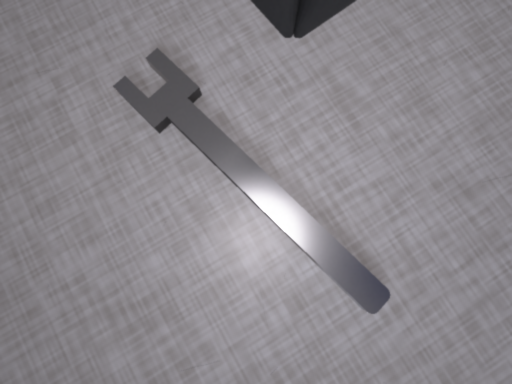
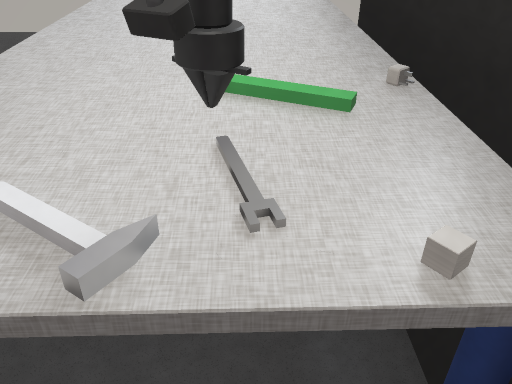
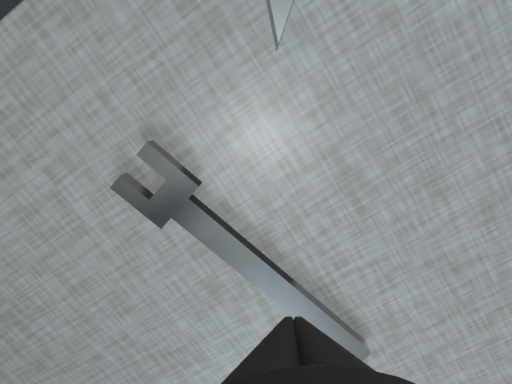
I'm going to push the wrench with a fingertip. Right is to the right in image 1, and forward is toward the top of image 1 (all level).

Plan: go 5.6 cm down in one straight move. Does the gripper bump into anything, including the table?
No
